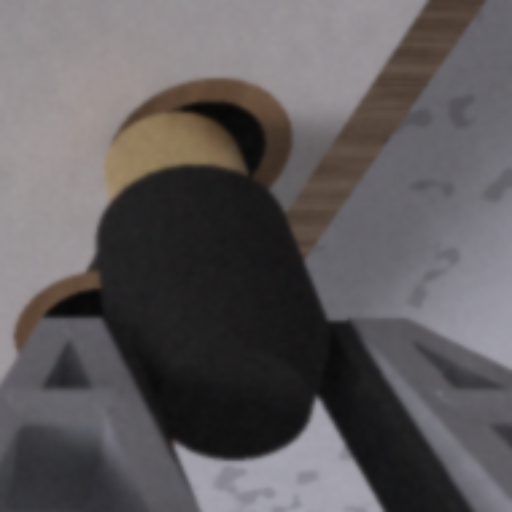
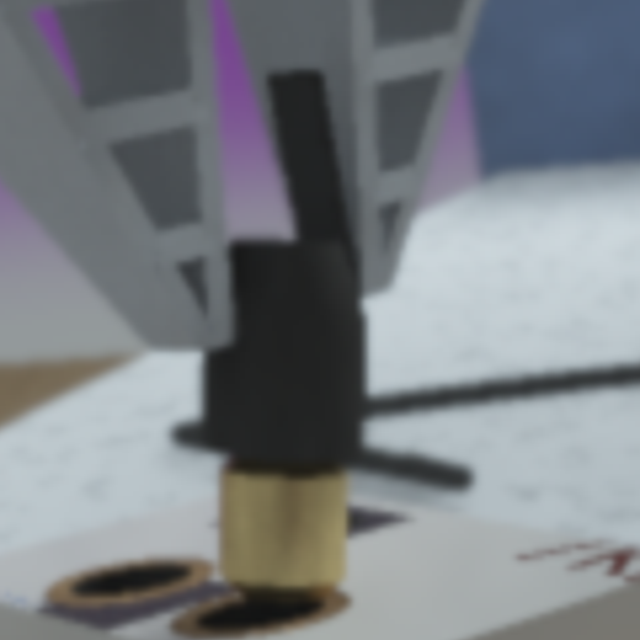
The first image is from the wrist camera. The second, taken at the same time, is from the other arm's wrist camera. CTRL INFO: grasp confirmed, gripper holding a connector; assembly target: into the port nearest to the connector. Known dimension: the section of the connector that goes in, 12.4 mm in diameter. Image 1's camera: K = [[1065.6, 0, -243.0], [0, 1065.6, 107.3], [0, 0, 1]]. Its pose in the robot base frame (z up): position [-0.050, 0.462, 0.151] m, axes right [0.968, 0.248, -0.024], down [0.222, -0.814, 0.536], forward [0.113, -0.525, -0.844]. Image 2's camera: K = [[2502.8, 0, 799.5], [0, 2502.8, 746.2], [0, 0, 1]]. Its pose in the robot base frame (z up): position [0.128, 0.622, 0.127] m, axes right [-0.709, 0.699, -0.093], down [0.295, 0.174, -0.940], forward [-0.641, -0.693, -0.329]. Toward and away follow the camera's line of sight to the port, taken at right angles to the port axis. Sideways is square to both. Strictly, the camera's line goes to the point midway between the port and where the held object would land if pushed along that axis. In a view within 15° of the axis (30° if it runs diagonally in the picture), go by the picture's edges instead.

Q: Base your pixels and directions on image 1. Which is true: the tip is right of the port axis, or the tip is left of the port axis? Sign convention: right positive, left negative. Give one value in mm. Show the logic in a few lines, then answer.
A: Tip at [169, 159], port at [198, 154]
Gap along the axis ≈ 1.0 mm
Pushed straight in, it lands at [166, 153]
Its miss has a component of 27.8 px left
Scale that way ≈ 10.71 px/mm
Offset = 27.8 / 10.71 = 2.6 mm
=> -2.6

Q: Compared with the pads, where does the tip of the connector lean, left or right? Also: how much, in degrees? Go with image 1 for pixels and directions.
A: 12° right

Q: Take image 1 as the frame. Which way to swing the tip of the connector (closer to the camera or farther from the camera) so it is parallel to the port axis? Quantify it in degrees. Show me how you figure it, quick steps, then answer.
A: If it were straight, the connector would be seen about 40° from end-on
It's seen about 31° from end-on
Its back end leans 40 - 31 = 9° closer to the camera, so its tip points farther from the camera
=> 9° closer

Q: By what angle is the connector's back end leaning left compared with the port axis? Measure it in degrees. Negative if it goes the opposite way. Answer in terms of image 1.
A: 6

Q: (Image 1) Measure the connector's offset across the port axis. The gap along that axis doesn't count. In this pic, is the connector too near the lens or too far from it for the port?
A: Too near

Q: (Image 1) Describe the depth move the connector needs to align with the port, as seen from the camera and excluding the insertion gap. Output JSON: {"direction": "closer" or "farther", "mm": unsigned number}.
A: {"direction": "farther", "mm": 1.9}

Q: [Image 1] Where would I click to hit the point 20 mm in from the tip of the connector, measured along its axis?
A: [201, 284]

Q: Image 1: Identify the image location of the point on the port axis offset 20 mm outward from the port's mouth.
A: [277, 293]

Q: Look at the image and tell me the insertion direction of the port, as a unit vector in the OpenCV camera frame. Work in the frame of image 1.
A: [0.02, -0.54, 0.84]

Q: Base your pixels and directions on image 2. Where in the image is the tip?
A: [282, 594]

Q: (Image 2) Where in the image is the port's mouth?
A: [261, 612]

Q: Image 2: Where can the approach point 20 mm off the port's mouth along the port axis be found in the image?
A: [226, 411]

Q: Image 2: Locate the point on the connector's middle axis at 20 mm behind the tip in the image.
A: [284, 389]

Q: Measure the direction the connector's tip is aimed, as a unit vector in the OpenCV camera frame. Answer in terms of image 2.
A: [-0.06, 0.97, 0.22]

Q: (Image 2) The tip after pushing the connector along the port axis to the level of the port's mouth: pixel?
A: [284, 603]
